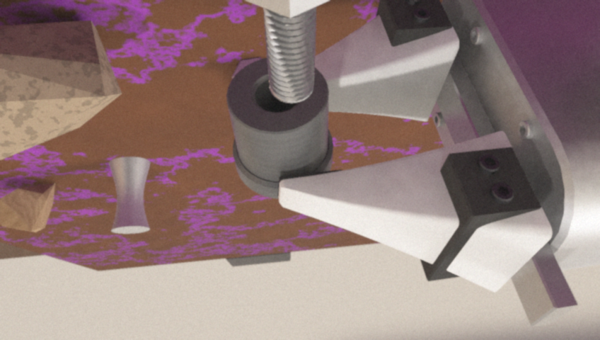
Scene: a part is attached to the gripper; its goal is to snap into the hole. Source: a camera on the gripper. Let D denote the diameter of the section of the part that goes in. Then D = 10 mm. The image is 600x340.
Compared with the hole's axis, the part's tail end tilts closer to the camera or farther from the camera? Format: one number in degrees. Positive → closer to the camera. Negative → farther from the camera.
3
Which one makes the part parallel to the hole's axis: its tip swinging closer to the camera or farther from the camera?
closer
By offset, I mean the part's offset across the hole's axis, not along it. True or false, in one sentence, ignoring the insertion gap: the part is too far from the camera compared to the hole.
False, it is not too far from the camera.
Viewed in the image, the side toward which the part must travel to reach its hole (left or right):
Left
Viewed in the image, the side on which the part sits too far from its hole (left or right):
Right
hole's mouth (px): [277, 92]
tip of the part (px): [291, 86]
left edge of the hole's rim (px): [254, 93]
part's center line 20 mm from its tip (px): [290, 17]
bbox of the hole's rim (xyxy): [254, 75, 300, 109]
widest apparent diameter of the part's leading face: 43 px
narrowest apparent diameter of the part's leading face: 34 px
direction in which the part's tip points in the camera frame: [0.00, 0.50, 0.87]
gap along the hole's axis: 10.0 mm
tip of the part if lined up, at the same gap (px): [274, 62]
